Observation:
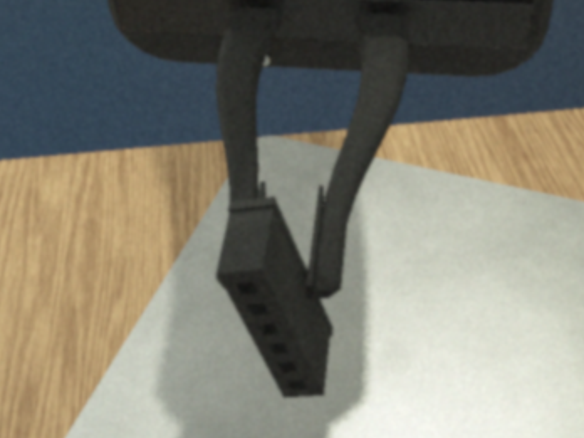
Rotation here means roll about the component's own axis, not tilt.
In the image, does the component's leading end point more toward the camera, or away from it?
Toward
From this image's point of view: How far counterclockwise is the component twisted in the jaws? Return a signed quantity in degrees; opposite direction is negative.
15.4
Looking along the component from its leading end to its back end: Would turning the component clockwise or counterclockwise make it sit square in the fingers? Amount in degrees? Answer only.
15.4° clockwise
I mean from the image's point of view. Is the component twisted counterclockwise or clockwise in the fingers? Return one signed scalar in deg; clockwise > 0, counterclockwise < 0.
-15.4
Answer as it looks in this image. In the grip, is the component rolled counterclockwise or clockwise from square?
Counterclockwise
